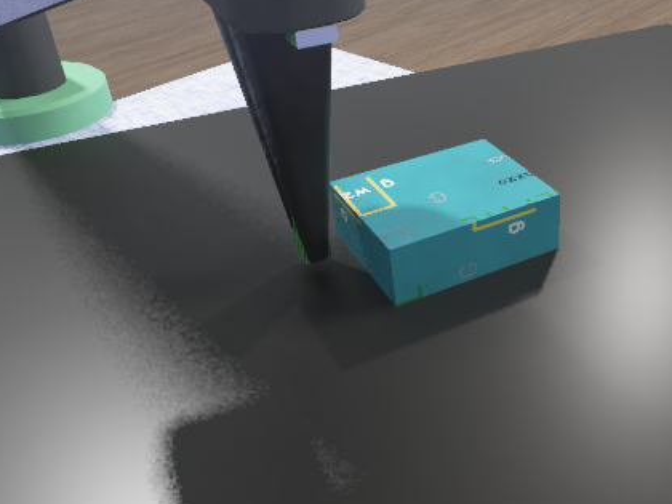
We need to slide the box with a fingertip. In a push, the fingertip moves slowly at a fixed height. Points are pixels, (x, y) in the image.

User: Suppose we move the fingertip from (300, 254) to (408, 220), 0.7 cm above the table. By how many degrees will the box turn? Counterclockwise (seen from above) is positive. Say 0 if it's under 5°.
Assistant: -10
